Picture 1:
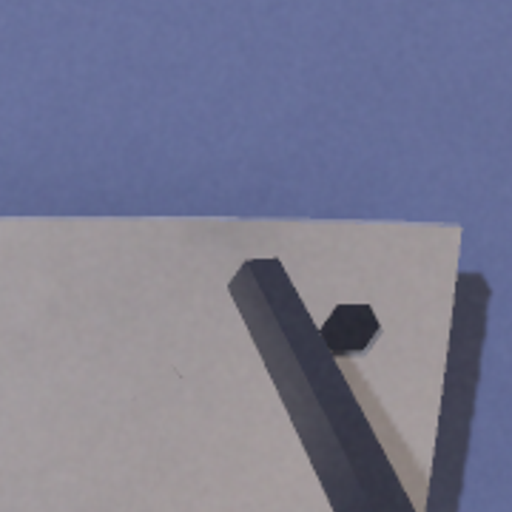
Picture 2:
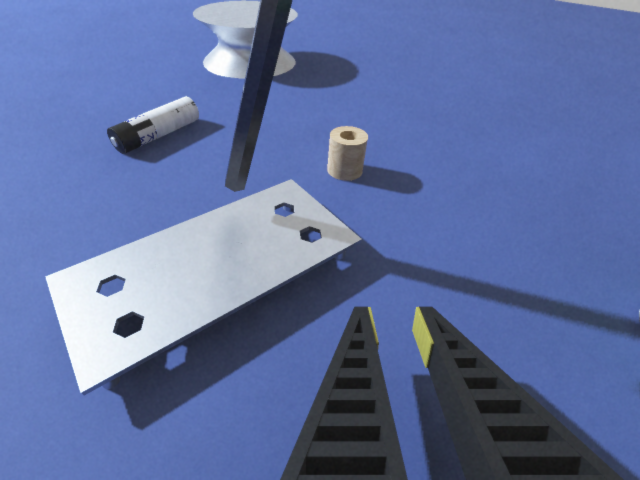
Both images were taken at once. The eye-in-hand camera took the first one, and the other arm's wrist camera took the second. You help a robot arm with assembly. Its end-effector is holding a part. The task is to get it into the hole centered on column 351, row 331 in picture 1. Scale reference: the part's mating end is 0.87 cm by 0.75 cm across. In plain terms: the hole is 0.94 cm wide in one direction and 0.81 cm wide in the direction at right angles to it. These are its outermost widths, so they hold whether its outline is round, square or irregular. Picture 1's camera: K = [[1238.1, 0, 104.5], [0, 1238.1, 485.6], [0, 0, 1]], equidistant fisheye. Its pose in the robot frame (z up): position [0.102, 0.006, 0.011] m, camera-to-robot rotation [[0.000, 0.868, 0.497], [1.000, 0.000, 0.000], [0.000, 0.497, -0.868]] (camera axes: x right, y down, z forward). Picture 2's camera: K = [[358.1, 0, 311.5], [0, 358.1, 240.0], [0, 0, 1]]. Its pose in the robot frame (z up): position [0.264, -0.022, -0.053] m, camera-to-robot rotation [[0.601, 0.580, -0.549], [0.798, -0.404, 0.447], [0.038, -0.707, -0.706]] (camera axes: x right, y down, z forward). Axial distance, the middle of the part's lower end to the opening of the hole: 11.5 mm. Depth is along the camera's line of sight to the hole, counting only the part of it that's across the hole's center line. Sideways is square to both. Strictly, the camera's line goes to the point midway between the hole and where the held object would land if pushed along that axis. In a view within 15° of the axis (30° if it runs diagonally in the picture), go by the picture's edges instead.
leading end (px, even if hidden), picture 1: (258, 281)
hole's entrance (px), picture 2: (284, 209)
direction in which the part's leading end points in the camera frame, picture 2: [-0.32, 0.62, 0.71]
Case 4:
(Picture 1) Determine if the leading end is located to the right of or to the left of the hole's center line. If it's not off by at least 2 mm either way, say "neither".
left
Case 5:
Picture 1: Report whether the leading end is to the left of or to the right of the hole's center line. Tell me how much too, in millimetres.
left, 9.2 mm
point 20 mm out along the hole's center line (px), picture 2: (283, 168)
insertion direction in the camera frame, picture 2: [-0.04, 0.71, 0.71]
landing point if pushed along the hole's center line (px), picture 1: (248, 252)
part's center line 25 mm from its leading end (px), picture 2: (246, 130)
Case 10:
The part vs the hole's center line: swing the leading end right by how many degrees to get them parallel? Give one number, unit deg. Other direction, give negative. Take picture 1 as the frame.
5
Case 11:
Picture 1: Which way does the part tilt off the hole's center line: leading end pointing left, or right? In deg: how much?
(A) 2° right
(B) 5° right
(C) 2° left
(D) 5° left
D
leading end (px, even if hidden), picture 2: (234, 185)
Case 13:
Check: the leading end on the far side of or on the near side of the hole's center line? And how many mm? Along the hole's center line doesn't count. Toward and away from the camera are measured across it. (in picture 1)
near side, 16.7 mm
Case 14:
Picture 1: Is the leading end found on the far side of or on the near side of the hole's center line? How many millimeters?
near side, 16.7 mm
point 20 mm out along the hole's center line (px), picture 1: (379, 391)
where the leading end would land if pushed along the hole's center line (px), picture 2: (237, 208)
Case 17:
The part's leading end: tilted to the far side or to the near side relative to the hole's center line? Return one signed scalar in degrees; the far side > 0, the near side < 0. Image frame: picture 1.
-16
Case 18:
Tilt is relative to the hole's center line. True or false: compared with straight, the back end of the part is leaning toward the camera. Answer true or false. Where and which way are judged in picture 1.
false
